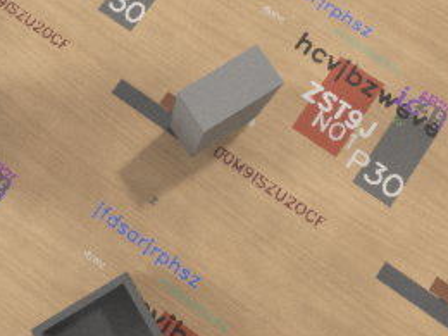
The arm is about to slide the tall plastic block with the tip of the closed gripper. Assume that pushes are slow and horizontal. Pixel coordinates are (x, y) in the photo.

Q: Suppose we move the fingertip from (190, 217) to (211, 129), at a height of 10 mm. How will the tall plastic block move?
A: It slides, and turns clockwise by about 25° (seen from above).
